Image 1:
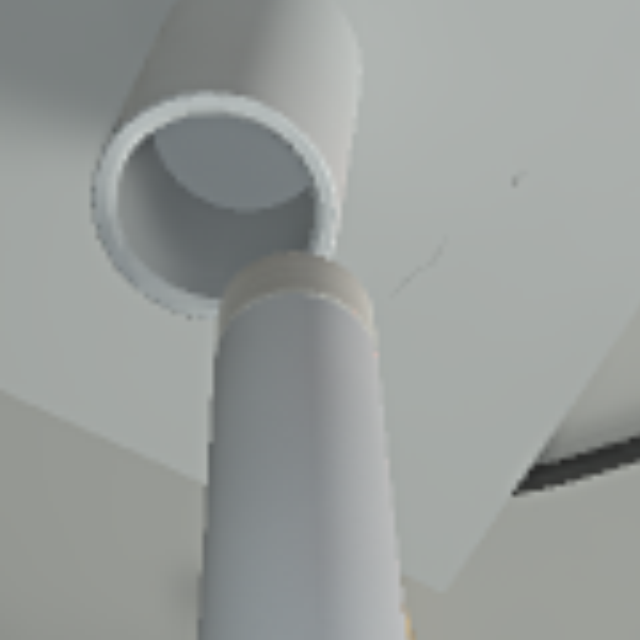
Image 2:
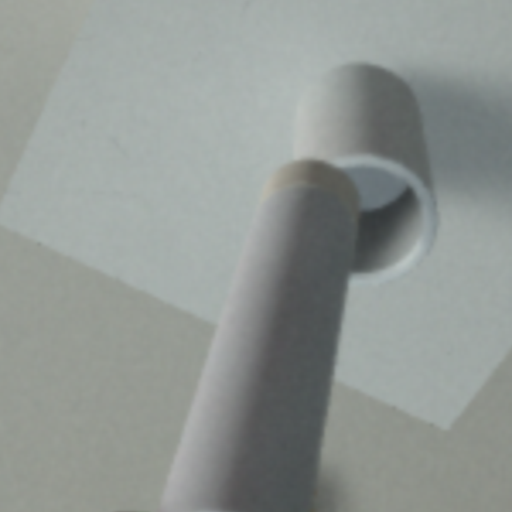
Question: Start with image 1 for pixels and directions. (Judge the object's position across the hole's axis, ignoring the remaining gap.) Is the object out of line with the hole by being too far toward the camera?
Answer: No

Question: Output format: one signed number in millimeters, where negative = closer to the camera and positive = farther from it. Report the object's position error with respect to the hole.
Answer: 6.0

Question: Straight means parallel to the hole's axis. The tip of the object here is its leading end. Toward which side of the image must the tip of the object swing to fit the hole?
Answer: Right

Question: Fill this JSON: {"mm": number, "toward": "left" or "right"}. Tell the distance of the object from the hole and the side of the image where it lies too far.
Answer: {"mm": 11.4, "toward": "right"}

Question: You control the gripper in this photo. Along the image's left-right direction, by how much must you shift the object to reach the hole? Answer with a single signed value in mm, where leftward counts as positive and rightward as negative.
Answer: +11.4 mm
